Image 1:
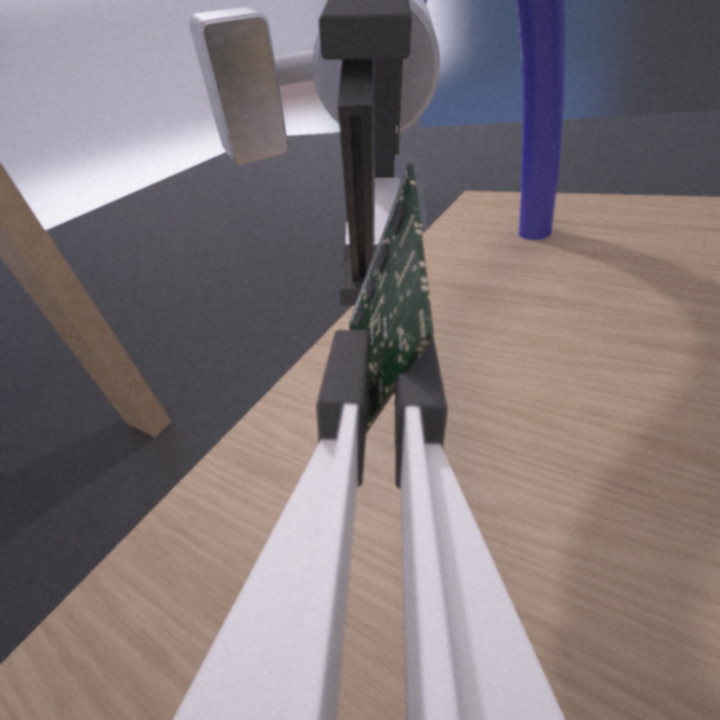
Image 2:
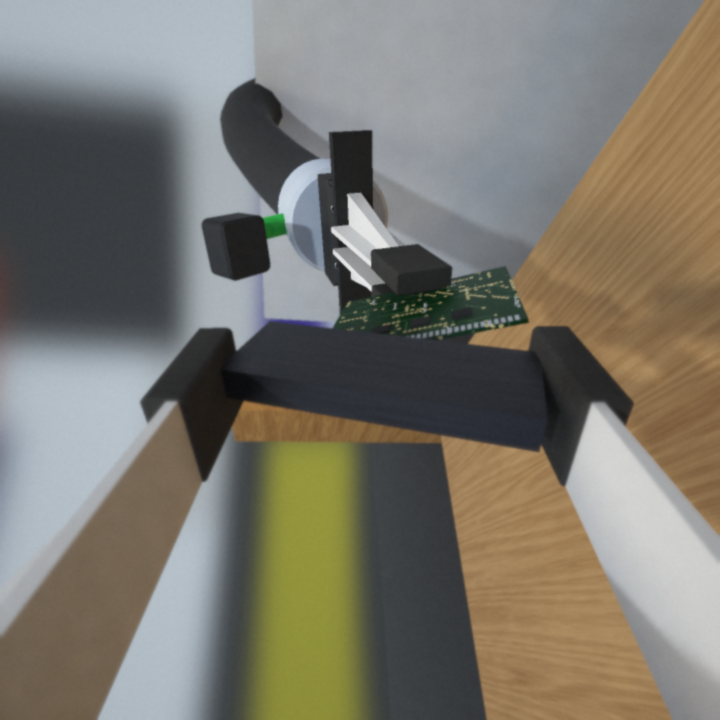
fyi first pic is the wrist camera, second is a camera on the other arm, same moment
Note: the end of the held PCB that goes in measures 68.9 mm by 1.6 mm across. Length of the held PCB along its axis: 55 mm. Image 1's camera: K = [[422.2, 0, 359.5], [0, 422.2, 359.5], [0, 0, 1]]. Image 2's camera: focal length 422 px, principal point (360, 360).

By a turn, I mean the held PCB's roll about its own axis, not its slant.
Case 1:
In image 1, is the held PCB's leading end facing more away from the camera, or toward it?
away
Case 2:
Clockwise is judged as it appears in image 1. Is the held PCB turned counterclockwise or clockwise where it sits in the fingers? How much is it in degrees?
15.8° clockwise
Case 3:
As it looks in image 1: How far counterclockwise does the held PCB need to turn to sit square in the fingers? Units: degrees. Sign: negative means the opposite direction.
15.8
